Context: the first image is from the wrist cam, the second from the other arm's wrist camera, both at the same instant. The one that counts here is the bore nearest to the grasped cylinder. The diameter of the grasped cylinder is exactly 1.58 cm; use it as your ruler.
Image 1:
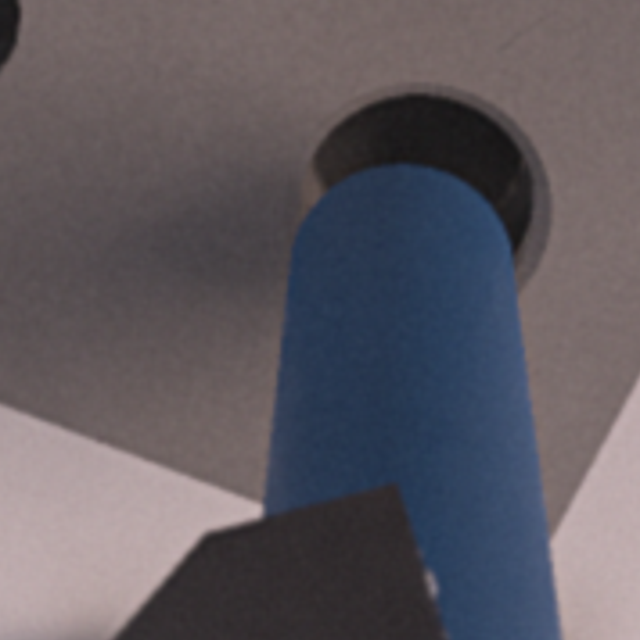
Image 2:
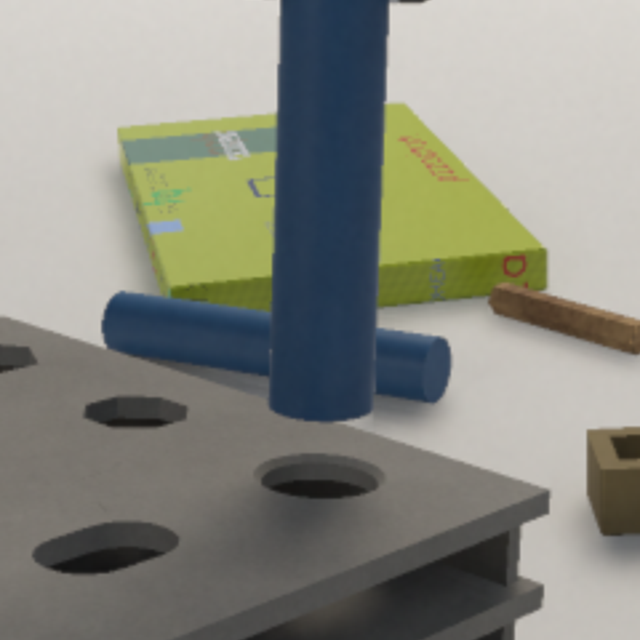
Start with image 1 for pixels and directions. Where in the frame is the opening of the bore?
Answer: x=418, y=214

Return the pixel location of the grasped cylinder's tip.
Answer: x=401, y=272

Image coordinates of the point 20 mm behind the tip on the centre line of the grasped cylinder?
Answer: x=402, y=388

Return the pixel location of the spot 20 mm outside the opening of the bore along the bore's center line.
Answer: x=418, y=316

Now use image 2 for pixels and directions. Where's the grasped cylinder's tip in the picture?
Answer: x=320, y=406

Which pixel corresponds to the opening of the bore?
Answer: x=319, y=475

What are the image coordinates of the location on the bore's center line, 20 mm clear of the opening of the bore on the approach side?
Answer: x=324, y=348

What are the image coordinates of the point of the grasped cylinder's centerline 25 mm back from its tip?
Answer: x=326, y=243

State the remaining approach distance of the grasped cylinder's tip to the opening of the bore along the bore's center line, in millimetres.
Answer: 11 mm

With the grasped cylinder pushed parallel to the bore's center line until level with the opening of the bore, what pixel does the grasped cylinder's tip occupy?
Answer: x=318, y=478

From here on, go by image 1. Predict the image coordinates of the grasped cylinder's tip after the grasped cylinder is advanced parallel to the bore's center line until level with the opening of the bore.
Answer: x=402, y=216

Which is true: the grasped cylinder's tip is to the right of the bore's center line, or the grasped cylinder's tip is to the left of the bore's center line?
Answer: Left

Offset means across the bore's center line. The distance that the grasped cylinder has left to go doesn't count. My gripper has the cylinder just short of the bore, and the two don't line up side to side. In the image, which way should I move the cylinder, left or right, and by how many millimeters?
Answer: Right, 1 mm

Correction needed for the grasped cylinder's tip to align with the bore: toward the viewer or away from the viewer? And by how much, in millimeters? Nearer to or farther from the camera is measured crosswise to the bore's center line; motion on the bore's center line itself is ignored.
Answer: 0 mm
